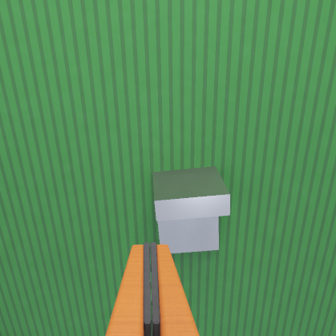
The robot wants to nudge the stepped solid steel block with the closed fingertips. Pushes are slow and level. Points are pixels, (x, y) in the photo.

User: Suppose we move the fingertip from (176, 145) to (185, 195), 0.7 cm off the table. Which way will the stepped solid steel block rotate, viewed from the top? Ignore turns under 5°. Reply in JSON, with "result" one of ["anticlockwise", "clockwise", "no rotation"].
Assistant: {"result": "no rotation"}
